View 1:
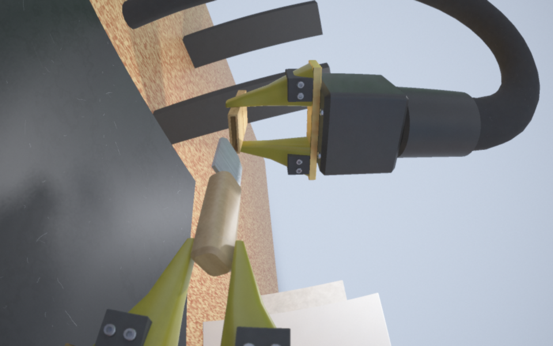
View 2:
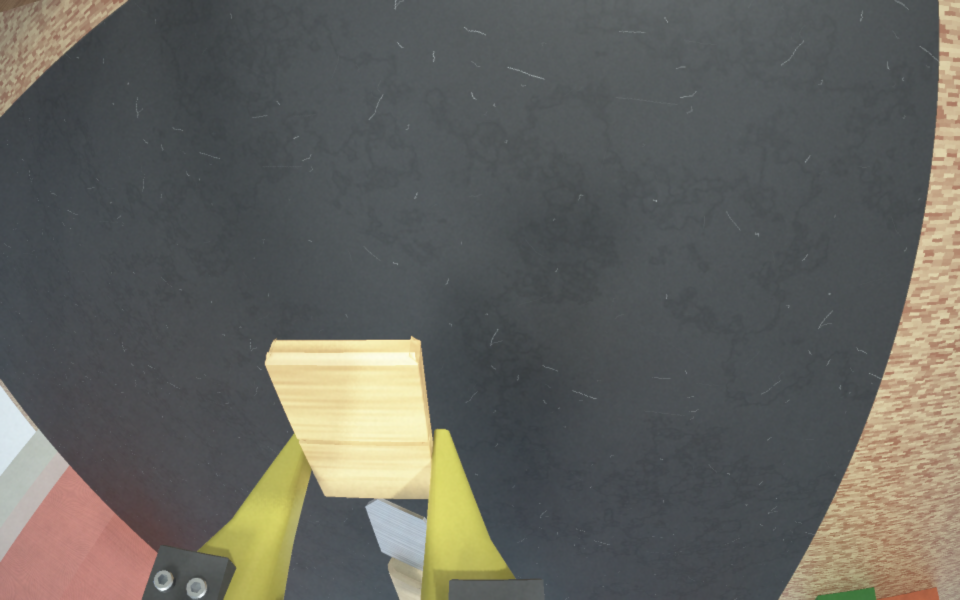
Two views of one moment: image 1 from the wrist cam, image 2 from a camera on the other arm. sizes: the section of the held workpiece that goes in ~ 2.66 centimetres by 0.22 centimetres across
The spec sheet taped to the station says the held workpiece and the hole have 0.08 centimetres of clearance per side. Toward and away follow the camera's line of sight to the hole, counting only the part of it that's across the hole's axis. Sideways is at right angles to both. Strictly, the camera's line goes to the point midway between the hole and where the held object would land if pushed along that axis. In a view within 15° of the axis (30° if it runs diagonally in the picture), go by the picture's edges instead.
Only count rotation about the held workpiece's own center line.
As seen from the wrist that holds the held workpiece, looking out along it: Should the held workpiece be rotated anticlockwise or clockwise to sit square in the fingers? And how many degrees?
Clockwise, 26°
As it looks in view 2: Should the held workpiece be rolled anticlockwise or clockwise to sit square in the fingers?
Anticlockwise
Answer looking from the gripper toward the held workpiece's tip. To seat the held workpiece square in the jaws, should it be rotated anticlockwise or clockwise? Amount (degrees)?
Clockwise, 26°
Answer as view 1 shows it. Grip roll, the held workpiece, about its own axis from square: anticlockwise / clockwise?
Anticlockwise
